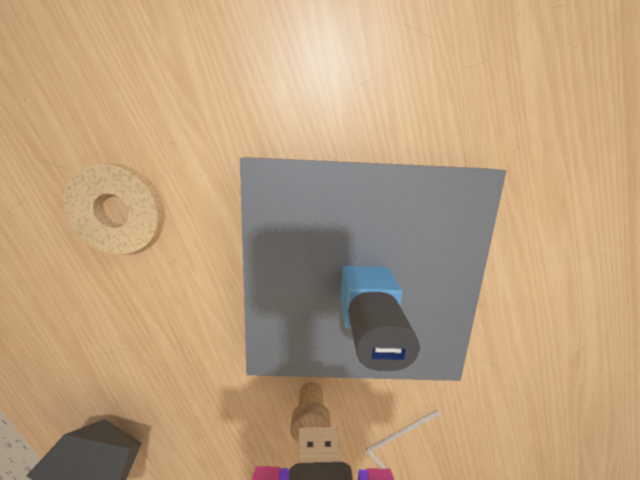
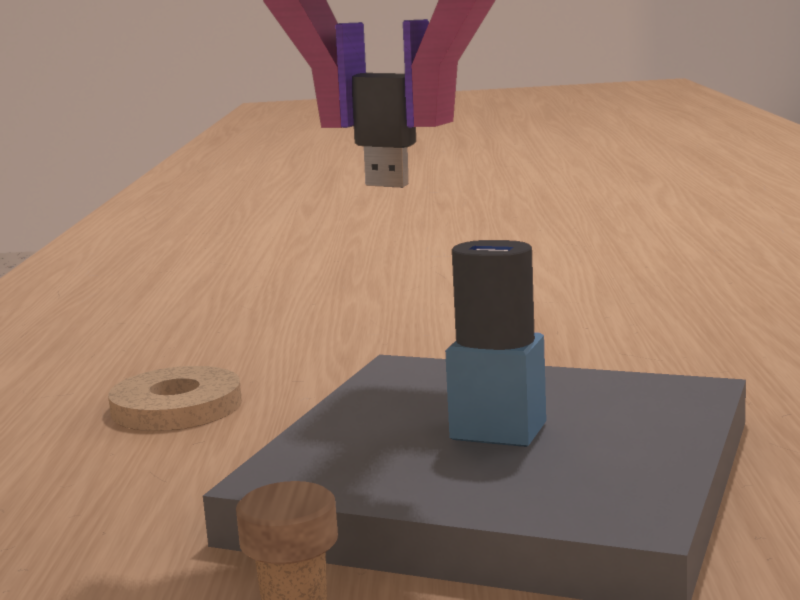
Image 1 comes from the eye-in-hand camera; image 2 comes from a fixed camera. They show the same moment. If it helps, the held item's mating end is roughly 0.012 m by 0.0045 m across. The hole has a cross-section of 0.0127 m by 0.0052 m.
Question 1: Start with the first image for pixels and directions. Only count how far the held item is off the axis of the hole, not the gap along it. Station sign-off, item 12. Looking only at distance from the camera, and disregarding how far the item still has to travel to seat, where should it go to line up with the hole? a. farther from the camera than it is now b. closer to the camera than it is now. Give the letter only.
b
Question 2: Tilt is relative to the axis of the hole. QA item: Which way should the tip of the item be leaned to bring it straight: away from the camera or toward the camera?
The tip should be leaned 3° away from the camera.
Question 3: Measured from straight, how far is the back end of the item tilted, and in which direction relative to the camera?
3°, away from the camera
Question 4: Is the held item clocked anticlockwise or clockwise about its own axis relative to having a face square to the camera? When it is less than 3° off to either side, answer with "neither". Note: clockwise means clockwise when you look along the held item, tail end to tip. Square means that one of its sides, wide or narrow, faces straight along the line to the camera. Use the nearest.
Clockwise
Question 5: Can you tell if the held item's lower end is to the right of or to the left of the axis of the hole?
Left
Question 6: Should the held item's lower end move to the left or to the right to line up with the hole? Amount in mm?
29 mm right
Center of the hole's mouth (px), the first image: (388, 353)
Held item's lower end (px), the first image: (317, 431)
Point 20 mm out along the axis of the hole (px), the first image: (403, 395)
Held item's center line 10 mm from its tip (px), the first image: (319, 464)
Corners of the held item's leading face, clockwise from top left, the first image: (299, 427), (336, 426), (335, 436), (298, 437)
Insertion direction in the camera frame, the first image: [-0.02, -0.29, 0.96]
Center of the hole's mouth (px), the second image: (490, 248)
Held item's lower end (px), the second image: (387, 185)
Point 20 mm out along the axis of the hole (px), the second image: (488, 181)
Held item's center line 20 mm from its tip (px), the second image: (384, 116)
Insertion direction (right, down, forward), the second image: [0.06, 0.96, 0.26]
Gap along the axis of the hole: 21 mm
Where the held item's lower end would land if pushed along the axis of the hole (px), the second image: (391, 256)
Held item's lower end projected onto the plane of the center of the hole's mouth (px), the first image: (317, 382)
